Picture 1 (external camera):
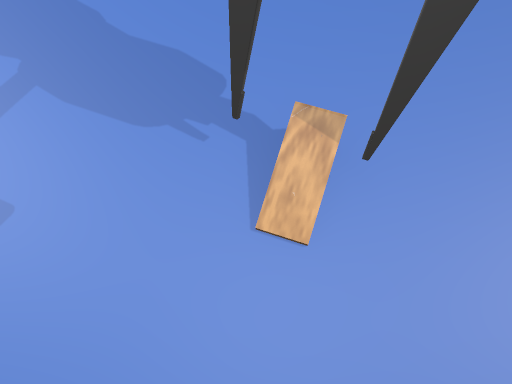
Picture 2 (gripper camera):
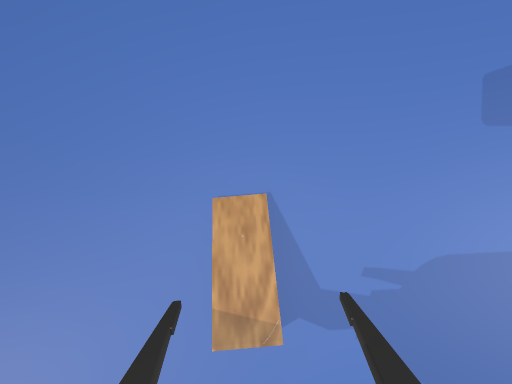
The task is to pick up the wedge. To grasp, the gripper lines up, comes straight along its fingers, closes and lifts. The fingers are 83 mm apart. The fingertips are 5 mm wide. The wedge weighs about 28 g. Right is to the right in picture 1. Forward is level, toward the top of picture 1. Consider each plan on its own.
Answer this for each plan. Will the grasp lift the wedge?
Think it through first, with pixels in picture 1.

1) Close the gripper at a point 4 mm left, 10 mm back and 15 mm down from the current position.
Open fingertips: [233, 143] and [352, 182]
Their height above the table: 7 mm
Way in: clear.
The fingers overlap it by 25 mm from their tips.
Width at the pads: 33 mm
Once gripped, the pads press on it head-on.
Weight: about 28 g
Center of mass: [305, 161]
The pads can hold that.
Answer: Yes

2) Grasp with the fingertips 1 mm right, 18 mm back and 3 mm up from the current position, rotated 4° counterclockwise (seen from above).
Open fingertips: [238, 143] and [369, 177]
Their height above the table: 25 mm
Way in: clear.
Between the pads: nothing. They close 5 mm to the side of it.
Answer: No

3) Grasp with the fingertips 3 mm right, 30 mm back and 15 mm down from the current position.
Open fingertips: [243, 169] and [367, 210]
Their height above the table: 7 mm
Way in: clear.
The fingers overlap it by 16 mm from their tips.
Width at the pads: 34 mm
Once gripped, the pads press on it about 5° from head-on.
Weight: about 28 g
Center of mass: [305, 161]
The pads can hold that.
Answer: Yes

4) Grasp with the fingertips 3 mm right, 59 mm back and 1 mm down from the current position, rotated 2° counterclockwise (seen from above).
Open fingertips: [241, 203] and [379, 246]
Their height above the table: 20 mm
Way in: clear.
Between the pads: nothing. They close 16 mm to the side of it.
Answer: No

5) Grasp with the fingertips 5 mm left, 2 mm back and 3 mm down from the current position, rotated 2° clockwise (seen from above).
Open fingertips: [231, 121] and [351, 164]
Their height above the table: 19 mm
Way in: clear.
The fingers overlap it by 10 mm from their tips.
Width at the pads: 35 mm
Once gripped, the pads press on it about 10° from head-on.
Weight: about 28 g
Center of mass: [305, 161]
The pads can hold that.
Answer: Yes
